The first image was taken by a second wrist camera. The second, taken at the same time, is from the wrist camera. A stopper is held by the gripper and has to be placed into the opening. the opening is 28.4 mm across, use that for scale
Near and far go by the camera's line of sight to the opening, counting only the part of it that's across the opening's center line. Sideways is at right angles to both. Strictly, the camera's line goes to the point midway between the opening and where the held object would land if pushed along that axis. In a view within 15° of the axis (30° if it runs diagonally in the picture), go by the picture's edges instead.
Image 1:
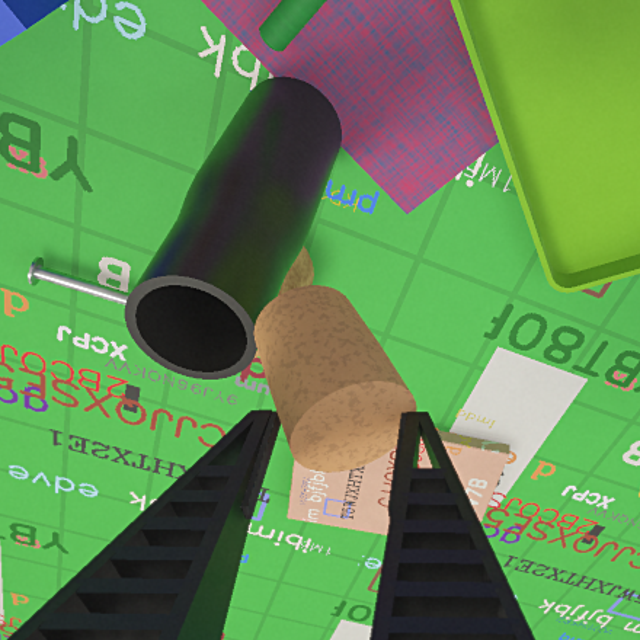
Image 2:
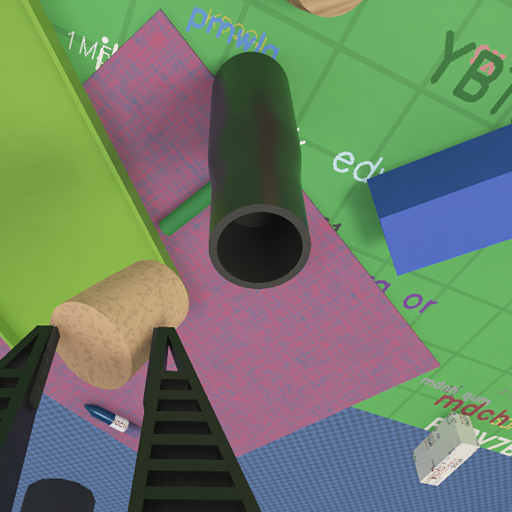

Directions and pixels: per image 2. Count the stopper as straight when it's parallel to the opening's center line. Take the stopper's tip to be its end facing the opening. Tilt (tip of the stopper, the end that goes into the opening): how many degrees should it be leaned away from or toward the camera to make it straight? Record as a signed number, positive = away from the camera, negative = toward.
-8°
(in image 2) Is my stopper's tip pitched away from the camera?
Yes.
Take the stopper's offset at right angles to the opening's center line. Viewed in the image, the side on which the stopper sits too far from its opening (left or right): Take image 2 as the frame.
Left
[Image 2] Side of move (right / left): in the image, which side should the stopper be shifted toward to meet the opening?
Right
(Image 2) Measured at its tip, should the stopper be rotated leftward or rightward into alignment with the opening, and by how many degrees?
Leftward, 28°
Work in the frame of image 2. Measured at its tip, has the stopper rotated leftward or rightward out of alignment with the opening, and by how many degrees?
Rightward, 28°
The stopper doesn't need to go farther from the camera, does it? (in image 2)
No, it doesn't.
